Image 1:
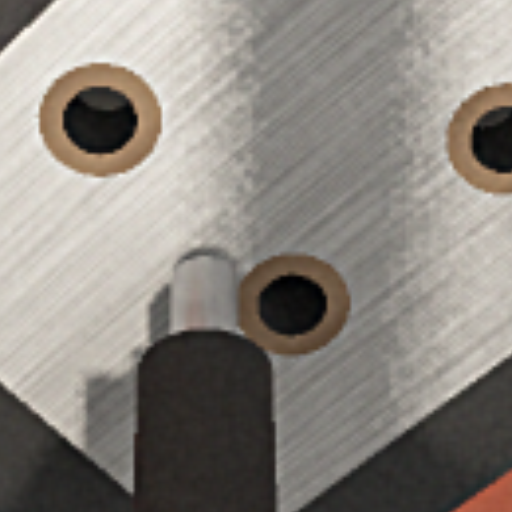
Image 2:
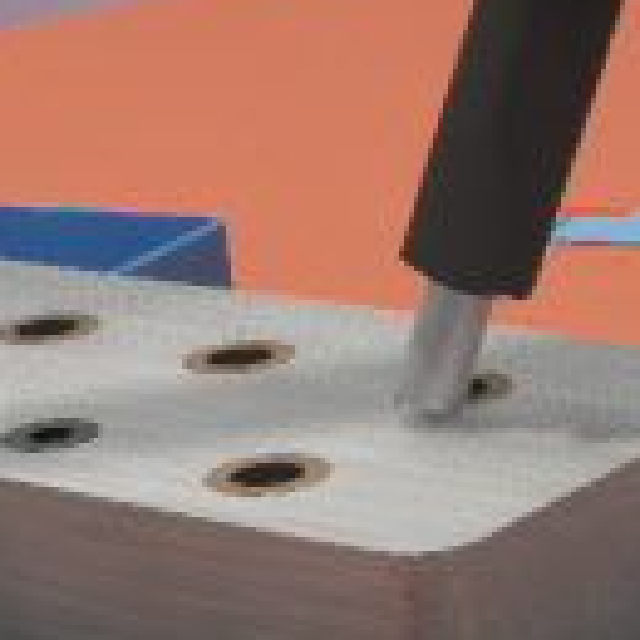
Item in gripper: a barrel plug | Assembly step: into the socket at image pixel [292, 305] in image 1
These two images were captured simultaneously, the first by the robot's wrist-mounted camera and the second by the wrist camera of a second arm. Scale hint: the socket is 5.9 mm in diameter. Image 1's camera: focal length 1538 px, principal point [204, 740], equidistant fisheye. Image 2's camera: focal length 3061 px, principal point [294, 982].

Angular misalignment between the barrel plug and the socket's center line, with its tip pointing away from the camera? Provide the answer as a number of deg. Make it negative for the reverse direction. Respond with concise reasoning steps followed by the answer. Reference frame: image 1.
Tip at [204, 272]
20 mm back along its center line: [204, 464]
If it were straight, that would be at [207, 391]
The difference has a component of 82.3 px farther from the camera
At about 11.55 px/mm, that's 82.3 / 11.55 = 7.1 mm
Its rear end leans asin(7.1 / 20) = 21° that way, so its tip points closer to the camera
So: -21
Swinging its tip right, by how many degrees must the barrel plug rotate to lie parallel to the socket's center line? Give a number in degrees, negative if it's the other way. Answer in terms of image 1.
-2
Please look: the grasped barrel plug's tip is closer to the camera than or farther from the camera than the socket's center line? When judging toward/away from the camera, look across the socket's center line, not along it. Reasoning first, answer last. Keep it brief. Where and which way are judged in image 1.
Image 1: tip at [204, 272], socket at [292, 305]
Image 2: tip at [424, 411], socket at [453, 389]
Let g be the gap along the axis, d the offset away from image 1's camera, and s the offset to the right in image 1
s ≈ -7.1 mm
In image 1 it looks -3.7 mm out along the axis: 0.45 g + 0.89 d + 0.05 s = -3.7
In image 2 it looks -1.4 mm out along the axis: 0.96 g + 0.07 d + 0.28 s = -1.4
Solving: g = 0.9 mm, d = -4.2 mm
So: Closer
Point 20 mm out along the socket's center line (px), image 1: [307, 426]
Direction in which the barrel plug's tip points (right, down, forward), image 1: [0.00, -0.90, 0.44]
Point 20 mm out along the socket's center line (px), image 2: [436, 137]
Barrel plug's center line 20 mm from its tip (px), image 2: [500, 159]
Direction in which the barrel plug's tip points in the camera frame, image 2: [-0.27, 0.87, 0.41]
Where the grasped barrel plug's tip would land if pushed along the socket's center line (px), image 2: [425, 421]
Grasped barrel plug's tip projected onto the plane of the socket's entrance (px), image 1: [204, 268]
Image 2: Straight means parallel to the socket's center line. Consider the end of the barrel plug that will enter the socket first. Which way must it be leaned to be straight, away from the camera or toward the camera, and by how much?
Away from the camera, 2°
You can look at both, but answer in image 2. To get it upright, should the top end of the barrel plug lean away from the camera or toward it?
toward
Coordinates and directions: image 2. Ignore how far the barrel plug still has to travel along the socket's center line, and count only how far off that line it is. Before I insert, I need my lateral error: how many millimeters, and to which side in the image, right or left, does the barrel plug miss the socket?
2.5 mm, left
